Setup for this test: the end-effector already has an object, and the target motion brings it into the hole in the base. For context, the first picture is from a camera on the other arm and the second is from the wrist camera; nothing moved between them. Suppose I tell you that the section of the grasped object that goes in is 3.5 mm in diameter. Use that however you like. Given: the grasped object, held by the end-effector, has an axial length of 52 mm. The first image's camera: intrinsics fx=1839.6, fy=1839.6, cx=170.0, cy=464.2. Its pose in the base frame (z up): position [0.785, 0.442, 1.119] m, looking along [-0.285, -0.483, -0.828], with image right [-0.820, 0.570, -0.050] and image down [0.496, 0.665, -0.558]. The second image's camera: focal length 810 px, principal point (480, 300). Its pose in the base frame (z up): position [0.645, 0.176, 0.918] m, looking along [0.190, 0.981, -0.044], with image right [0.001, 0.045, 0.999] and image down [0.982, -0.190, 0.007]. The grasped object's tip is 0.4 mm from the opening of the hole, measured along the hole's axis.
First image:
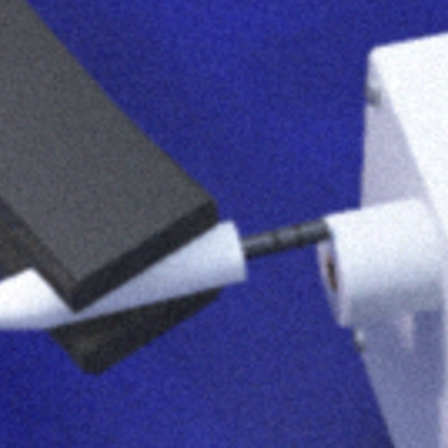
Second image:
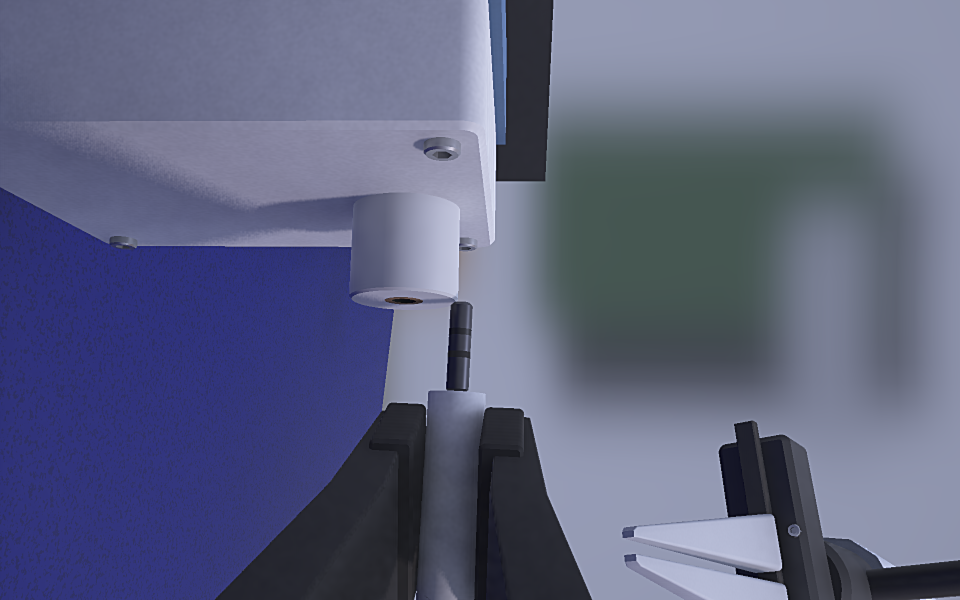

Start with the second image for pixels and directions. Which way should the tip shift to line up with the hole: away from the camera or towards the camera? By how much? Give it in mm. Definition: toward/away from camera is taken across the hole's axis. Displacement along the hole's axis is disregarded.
Away, 2.0 mm

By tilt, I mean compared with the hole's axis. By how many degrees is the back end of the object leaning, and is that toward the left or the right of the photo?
2°, toward the left.

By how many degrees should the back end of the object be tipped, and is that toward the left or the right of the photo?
2°, toward the right.

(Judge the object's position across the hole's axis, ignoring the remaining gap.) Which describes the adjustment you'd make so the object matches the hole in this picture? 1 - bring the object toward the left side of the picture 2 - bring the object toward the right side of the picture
1

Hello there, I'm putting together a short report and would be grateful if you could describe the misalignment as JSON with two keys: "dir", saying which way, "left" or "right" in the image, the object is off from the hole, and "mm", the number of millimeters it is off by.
{"dir": "right", "mm": 9.1}
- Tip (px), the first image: (328, 228)
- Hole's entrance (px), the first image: (331, 273)
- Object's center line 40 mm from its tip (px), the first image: (67, 291)
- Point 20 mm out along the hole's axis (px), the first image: (204, 300)
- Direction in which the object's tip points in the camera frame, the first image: [0.97, -0.24, 0.06]
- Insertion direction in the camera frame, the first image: [0.97, -0.21, 0.08]
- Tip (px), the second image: (461, 302)
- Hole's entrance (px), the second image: (403, 300)
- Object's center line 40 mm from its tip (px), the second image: (447, 569)
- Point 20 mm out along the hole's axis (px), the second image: (399, 428)
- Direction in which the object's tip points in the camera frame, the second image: [0.05, -0.98, 0.18]
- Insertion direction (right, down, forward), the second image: [0.02, -0.98, 0.19]
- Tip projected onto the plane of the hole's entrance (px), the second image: (461, 299)
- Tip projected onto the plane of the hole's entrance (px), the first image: (331, 228)

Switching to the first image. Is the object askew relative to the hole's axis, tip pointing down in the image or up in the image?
Up

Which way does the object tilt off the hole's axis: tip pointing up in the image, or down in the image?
Up

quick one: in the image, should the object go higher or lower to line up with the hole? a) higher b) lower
b

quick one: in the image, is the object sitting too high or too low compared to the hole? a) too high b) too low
a
